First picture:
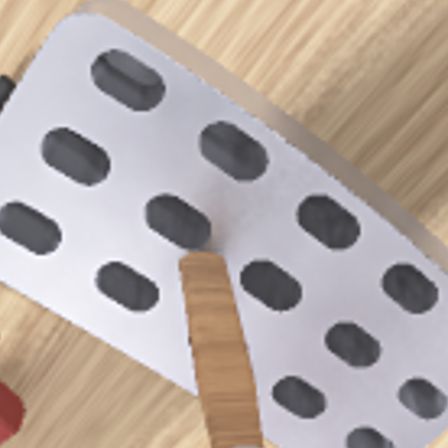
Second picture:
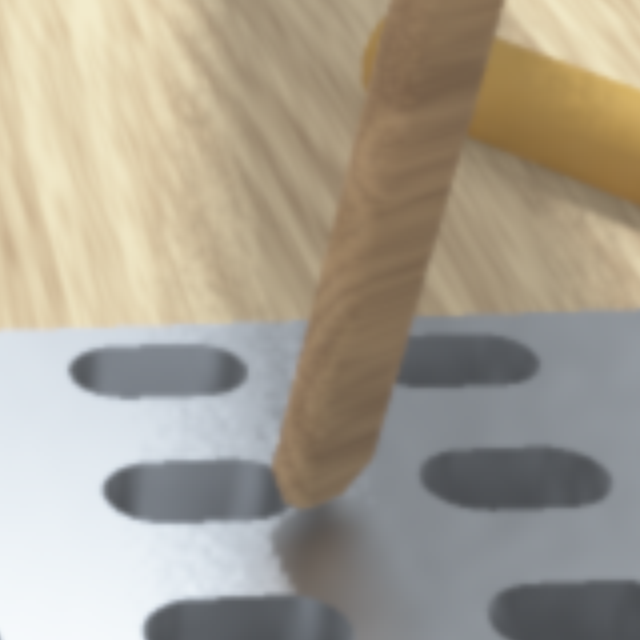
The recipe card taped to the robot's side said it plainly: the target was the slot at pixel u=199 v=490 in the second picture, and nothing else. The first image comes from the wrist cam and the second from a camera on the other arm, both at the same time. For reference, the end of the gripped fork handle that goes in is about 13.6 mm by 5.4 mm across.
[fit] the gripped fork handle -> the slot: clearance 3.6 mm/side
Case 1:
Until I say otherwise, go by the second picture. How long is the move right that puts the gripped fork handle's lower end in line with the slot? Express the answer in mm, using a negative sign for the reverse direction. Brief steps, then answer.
Leading end at (314, 494), slot at (199, 490)
Gap along the axis ≈ 1.7 mm
Pushed straight in, it lands at (312, 508)
Its miss has a component of 113.9 px right
Scale that way ≈ 9.53 px/mm
Offset = 113.9 / 9.53 = 12.0 mm
=> -12.0

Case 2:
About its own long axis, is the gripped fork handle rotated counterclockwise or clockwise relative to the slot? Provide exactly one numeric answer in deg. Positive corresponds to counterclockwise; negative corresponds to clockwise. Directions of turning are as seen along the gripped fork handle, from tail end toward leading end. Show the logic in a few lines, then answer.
Across its leading end, its midline runs from (302, 487) to (325, 501)
Matched to the slot, that would run from (310, 486) to (317, 502)
So it's rolled about 36° counterclockwise
=> +36

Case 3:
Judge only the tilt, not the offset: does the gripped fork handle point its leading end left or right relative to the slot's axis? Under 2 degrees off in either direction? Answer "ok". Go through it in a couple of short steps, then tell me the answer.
Leading end at (314, 494)
50 mm back along its center line: (443, 17)
If it were straight, that would be at (381, 15)
The difference has a component of 62.5 px right
At about 11.25 px/mm, that's 62.5 / 11.25 = 5.6 mm
Its tail end leans asin(5.6 / 50) = 6° that way, so its leading end points left
=> Left

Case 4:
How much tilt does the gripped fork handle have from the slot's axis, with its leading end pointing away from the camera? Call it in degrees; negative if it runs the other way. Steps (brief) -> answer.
If it were straight, the gripped fork handle would be seen about 59° from end-on
It's seen about 61° from end-on
Its tail end leans 61 - 59 = 2° away from the camera, so its leading end points towards the camera
=> -2

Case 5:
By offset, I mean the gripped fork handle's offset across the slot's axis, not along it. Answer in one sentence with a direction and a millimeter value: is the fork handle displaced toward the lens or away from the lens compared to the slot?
It is displaced 1.3 mm toward the lens.

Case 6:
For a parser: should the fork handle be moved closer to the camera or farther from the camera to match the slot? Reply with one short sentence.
It should be moved farther from the camera.

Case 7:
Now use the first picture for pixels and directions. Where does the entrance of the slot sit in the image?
(177, 222)

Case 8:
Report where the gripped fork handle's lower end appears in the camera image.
(200, 256)

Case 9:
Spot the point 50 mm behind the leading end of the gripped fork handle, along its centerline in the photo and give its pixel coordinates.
(221, 361)

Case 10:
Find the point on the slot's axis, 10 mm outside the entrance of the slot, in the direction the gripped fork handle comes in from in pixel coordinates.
(177, 236)

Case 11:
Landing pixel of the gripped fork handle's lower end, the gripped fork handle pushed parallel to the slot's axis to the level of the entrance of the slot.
(200, 253)
